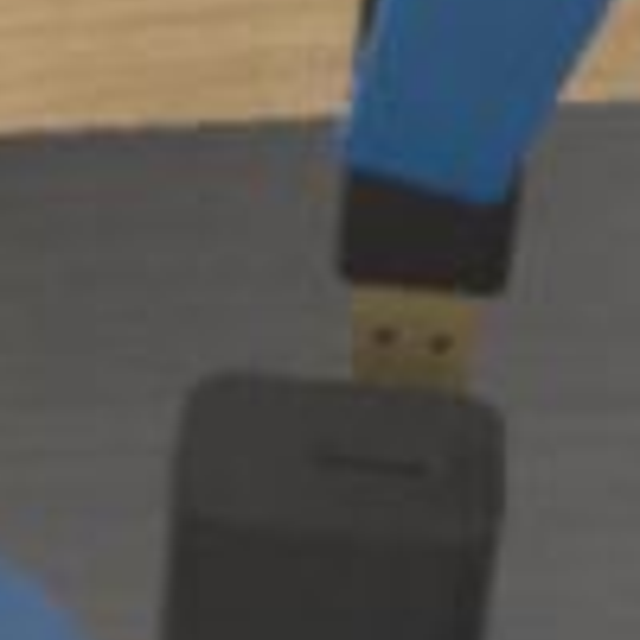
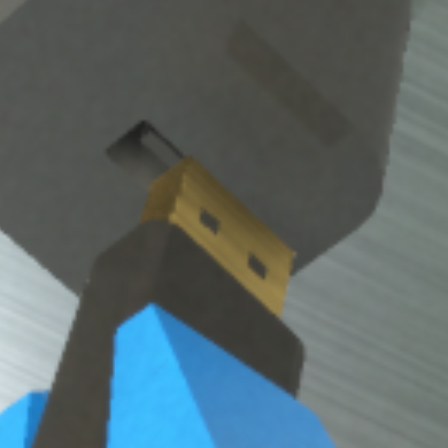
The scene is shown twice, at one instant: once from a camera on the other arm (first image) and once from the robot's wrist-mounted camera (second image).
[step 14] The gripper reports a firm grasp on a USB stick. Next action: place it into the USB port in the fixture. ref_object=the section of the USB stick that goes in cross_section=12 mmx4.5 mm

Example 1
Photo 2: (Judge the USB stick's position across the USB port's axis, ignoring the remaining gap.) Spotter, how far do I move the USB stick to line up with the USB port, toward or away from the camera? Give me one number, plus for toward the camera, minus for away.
-3 mm
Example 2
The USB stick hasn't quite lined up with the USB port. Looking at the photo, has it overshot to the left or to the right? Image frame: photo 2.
It has overshot to the right.
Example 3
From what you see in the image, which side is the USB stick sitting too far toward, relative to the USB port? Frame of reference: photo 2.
The right
